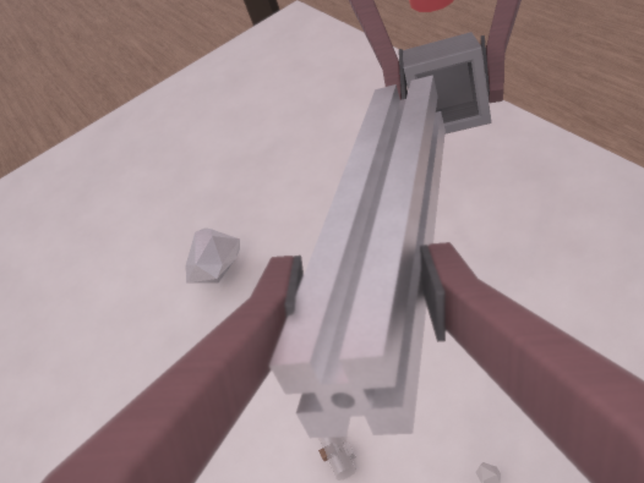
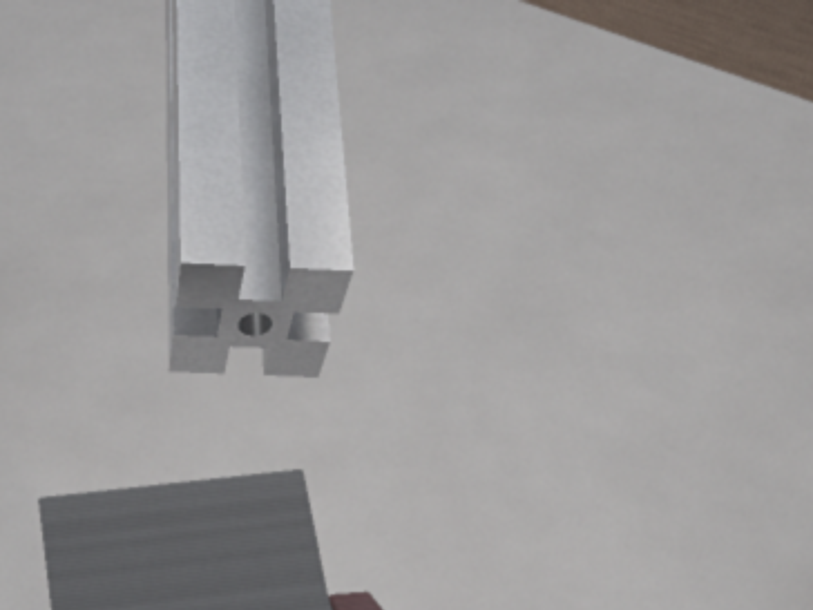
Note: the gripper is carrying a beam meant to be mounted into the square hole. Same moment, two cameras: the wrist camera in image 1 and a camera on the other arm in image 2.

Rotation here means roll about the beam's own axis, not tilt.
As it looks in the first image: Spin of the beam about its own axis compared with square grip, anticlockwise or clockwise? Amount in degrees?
Anticlockwise, 13 degrees

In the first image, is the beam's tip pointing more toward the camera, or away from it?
Away

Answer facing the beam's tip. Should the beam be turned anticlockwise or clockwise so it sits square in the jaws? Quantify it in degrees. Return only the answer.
Anticlockwise, 13 degrees

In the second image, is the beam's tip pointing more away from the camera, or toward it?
Toward

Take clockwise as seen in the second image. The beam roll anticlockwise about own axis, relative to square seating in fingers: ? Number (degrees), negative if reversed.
-13

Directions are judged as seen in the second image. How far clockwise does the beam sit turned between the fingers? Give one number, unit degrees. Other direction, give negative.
13
